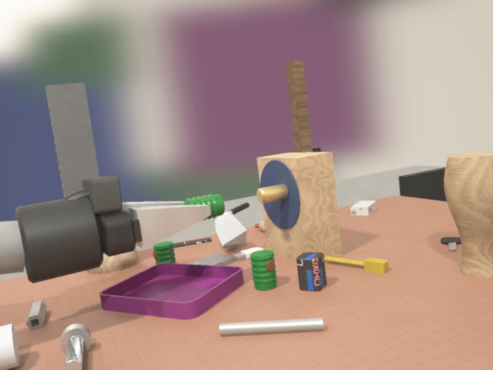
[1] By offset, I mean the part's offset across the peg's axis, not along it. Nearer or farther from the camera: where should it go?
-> farther

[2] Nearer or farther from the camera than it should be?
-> nearer

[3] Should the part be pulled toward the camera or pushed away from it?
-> pushed
